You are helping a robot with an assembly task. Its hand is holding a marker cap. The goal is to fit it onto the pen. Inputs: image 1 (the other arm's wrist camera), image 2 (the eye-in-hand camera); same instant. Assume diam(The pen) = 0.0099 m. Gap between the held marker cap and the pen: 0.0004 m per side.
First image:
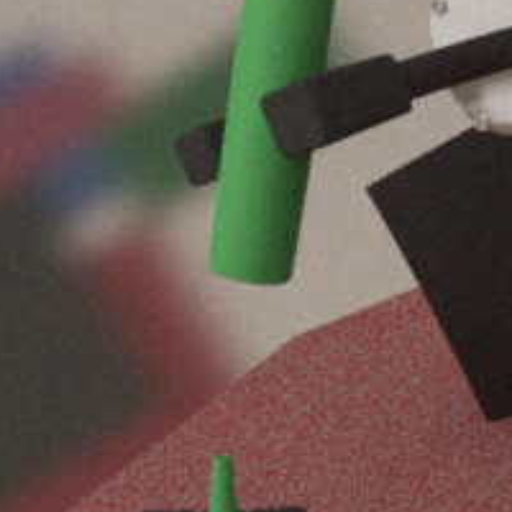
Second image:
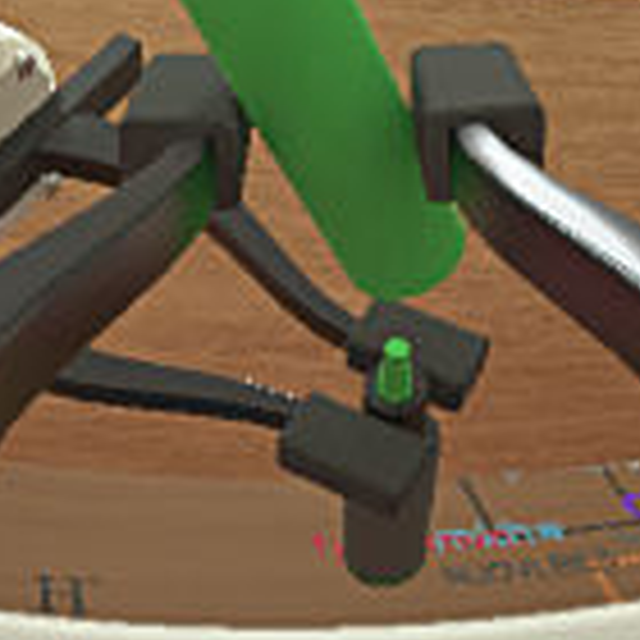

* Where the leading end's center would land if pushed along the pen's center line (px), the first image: (252, 451)
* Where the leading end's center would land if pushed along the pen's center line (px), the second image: (398, 384)
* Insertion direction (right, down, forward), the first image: [0.03, 1.00, 0.08]
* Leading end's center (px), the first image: (249, 272)
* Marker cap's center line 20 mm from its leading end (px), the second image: (343, 136)
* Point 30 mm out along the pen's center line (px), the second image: (403, 209)
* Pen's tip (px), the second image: (397, 348)

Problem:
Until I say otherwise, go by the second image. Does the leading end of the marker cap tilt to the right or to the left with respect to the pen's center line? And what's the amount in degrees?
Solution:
19 degrees right

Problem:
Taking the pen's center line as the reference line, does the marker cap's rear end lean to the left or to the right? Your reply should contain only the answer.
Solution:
Left
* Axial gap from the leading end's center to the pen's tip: 30 mm
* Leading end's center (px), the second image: (406, 250)
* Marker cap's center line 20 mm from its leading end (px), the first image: (267, 149)
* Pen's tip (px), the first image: (222, 456)

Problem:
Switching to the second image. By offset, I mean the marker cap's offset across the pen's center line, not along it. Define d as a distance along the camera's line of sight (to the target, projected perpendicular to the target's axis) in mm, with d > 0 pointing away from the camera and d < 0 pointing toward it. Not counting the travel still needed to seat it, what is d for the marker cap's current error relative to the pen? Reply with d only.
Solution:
-6

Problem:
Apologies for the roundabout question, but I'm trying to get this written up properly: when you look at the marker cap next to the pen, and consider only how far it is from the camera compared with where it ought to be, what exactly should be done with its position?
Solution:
Move it farther from the camera
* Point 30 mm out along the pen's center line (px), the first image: (217, 271)
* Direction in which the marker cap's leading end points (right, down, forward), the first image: [-0.13, 0.92, 0.37]

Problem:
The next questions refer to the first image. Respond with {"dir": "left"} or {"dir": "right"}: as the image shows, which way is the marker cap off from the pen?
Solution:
{"dir": "right"}

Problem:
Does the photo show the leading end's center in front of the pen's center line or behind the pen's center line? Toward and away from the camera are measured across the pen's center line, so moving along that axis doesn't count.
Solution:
Behind
